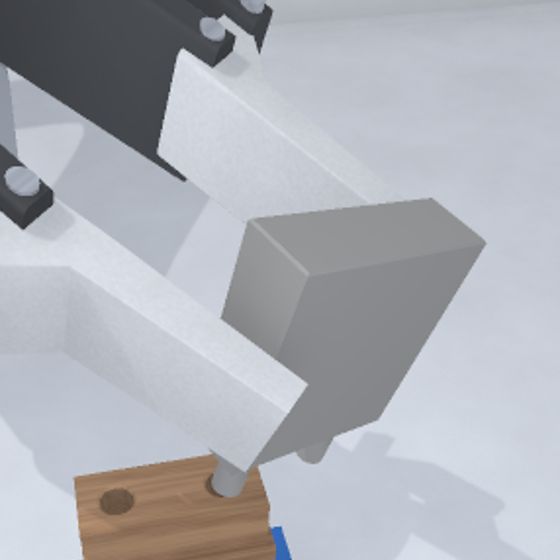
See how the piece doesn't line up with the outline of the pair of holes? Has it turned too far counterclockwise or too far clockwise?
counterclockwise
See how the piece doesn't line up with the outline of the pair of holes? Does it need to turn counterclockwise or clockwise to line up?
clockwise
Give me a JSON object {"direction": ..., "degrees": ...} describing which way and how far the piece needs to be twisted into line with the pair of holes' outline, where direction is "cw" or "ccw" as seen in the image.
{"direction": "cw", "degrees": 25}
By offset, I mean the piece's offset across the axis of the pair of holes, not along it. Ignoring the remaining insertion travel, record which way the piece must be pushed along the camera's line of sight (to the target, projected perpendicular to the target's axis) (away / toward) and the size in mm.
Toward, 1.1 mm
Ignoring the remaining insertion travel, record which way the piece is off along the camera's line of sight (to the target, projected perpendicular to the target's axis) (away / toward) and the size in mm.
Away, 1.1 mm
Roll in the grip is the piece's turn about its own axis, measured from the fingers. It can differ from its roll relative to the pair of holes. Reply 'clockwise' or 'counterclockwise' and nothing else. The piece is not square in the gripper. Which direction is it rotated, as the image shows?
clockwise
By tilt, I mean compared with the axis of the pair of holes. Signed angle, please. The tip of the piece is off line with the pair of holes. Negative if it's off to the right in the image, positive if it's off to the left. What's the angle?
15°
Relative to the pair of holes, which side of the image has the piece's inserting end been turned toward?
Left
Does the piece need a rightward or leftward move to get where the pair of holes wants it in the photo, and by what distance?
Leftward, 23.5 mm
